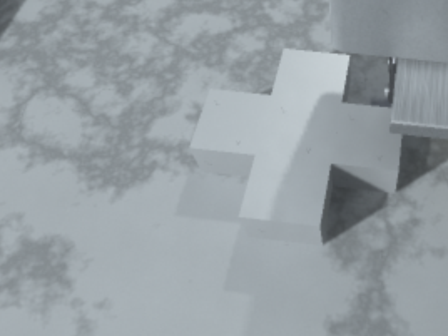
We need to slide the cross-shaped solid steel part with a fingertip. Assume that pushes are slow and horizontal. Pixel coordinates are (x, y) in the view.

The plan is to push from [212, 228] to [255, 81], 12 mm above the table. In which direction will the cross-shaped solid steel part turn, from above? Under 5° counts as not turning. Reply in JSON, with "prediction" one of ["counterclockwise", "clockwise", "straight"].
{"prediction": "clockwise"}
